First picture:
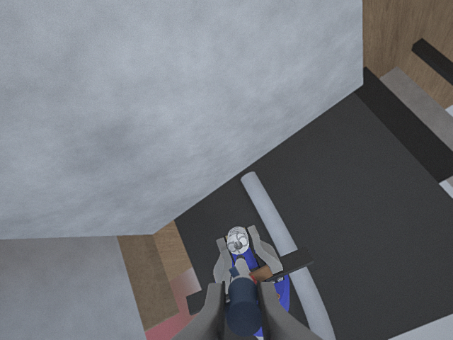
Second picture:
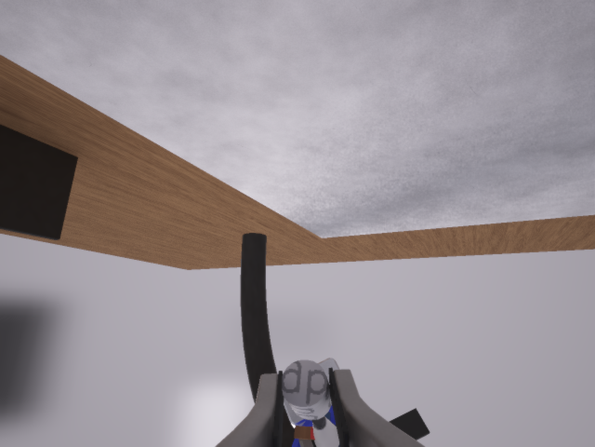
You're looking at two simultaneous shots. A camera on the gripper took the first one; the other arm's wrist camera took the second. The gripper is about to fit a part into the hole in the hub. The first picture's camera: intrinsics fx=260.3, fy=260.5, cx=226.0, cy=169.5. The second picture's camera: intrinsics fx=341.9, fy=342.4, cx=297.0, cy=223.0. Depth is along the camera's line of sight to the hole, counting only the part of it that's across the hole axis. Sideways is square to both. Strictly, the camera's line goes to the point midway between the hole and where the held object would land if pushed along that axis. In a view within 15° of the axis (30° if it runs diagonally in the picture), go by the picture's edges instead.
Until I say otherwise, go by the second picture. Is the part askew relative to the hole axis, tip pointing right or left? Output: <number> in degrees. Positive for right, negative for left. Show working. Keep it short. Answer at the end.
Tip at (317, 418)
50 mm back along its center line: (329, 442)
If it were straight, that would be at (330, 442)
The difference has a component of 1.0 px left
At about 2.04 px/mm, that's 1.0 / 2.04 = 0.5 mm
Its back end leans asin(0.5 / 50) = 1° that way, so its tip points right
=> 1

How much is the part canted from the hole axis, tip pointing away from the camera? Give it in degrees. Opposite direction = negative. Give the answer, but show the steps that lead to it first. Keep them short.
Tip at (317, 418)
50 mm back along its center line: (329, 442)
If it were straight, that would be at (330, 442)
The difference has a component of 1.3 px farther from the camera
At about 2.27 px/mm, that's 1.3 / 2.27 = 0.6 mm
Its back end leans asin(0.6 / 50) = 1° that way, so its tip points closer to the camera
=> -1
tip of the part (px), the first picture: (240, 258)
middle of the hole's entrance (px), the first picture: (238, 245)
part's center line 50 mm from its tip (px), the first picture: (243, 308)
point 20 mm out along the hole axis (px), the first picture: (238, 257)
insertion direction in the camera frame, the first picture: [0.04, -0.05, 1.00]
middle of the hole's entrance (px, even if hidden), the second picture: (312, 400)
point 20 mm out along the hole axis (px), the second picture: (319, 414)
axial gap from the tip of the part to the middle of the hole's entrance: 21.8 mm
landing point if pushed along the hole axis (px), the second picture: (309, 402)
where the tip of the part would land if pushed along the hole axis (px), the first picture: (239, 245)

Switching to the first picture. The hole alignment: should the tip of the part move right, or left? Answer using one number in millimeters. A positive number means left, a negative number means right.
1.3

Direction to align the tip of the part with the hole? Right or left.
left

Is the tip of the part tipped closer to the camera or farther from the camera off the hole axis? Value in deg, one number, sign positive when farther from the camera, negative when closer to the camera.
1
